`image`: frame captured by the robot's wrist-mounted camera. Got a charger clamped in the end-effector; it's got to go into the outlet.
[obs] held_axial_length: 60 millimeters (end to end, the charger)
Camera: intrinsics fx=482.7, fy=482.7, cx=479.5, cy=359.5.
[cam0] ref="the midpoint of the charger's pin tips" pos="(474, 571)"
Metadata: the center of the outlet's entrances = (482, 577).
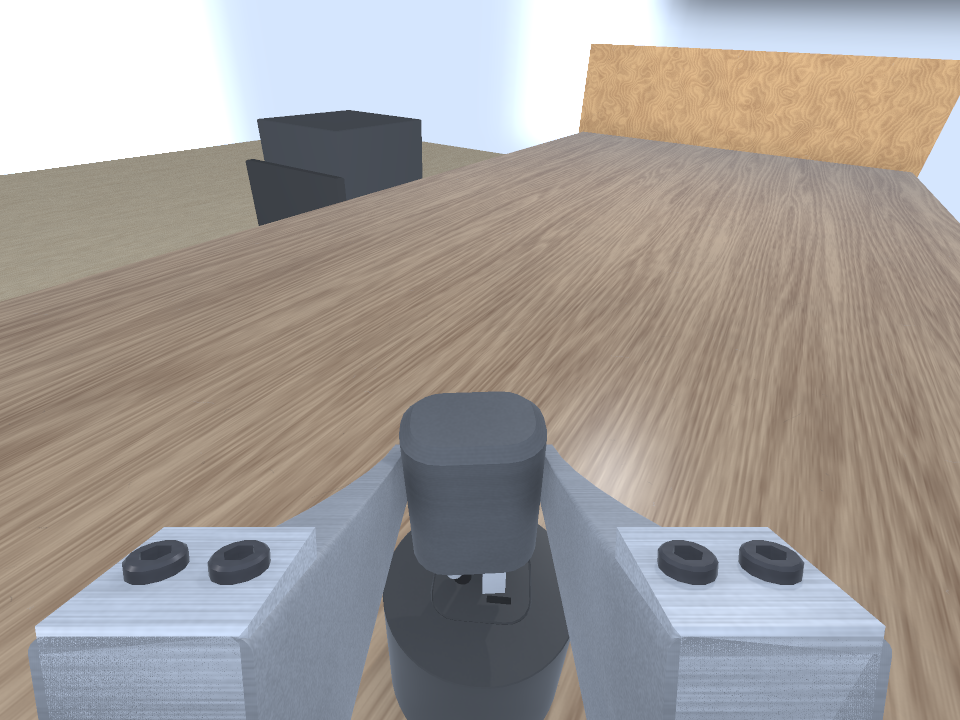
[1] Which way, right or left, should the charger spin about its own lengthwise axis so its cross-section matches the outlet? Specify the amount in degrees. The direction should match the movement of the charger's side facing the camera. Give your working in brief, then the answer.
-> Across its leading end, its midline runs from (446, 572) to (502, 570)
Matched to the outlet, that would run from (446, 569) to (502, 573)
So it's rolled about 7° right
Final answer: Left, 7°
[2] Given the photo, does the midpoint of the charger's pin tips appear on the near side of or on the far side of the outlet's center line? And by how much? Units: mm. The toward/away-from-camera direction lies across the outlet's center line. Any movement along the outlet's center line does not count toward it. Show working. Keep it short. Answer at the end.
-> Leading end at (474, 571), outlet at (482, 577)
Gap along the axis ≈ 2.5 mm
Pushed straight in, it lands at (474, 576)
Its miss has a component of 0.7 px to the far side
Scale that way ≈ 3.11 px/mm
Offset = 0.7 / 3.11 = 0.2 mm
Final answer: Far side, 0.2 mm
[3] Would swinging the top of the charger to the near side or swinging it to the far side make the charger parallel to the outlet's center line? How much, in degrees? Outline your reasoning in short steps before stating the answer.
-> If it were straight, the charger would be seen about 33° from end-on
It's seen about 31° from end-on
Its top leans 33 - 31 = 2° to the near side, so its leading end points to the far side
Final answer: Far side, 2°
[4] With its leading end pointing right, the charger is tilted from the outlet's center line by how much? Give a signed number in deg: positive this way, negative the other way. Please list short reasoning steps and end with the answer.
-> Leading end at (474, 571)
50 mm back along its center line: (473, 450)
If it were straight, that would be at (482, 444)
The difference has a component of 9.1 px left
At about 4.25 px/mm, that's 9.1 / 4.25 = 2.1 mm
Its top leans asin(2.1 / 50) = 2° that way, so its leading end points right
Final answer: 2
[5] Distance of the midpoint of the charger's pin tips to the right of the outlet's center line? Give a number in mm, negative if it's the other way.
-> -2.4
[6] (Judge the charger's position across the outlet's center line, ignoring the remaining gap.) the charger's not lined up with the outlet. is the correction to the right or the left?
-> to the right
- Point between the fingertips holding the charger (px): (473, 467)
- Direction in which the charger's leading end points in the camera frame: [0.00, 0.82, 0.57]
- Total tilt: 3°
